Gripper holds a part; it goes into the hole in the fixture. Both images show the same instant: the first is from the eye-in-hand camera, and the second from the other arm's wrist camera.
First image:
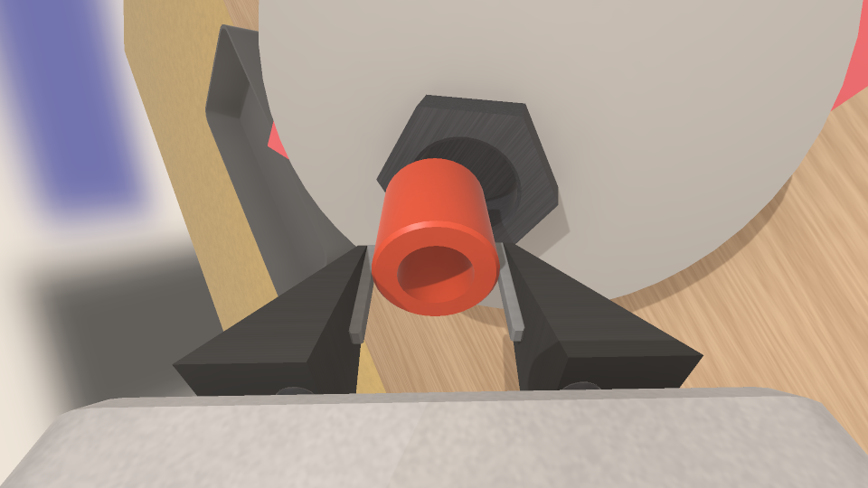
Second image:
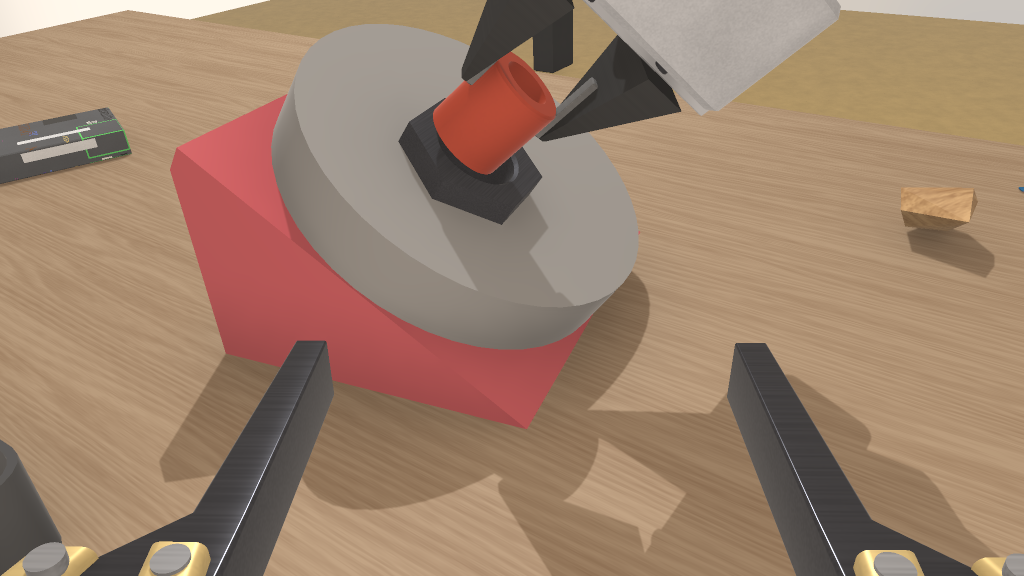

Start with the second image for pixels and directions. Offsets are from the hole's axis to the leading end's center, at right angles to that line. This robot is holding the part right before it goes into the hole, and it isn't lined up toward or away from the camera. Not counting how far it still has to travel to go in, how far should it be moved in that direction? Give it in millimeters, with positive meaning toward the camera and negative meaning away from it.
-5.7 mm

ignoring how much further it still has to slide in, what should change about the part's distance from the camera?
make it farther

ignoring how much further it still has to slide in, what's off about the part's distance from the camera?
it's too close

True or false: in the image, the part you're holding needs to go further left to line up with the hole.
False

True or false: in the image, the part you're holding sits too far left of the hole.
True

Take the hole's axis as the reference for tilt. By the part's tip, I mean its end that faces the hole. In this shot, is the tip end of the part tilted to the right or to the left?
It's tilted to the left.

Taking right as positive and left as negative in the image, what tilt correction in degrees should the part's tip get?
13°

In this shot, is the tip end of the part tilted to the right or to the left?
It's tilted to the left.

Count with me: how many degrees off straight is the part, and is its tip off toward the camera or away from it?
7 degrees, toward the camera.

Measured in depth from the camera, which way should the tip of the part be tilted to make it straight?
Away from the camera

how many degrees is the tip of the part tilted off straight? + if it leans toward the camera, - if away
+7°
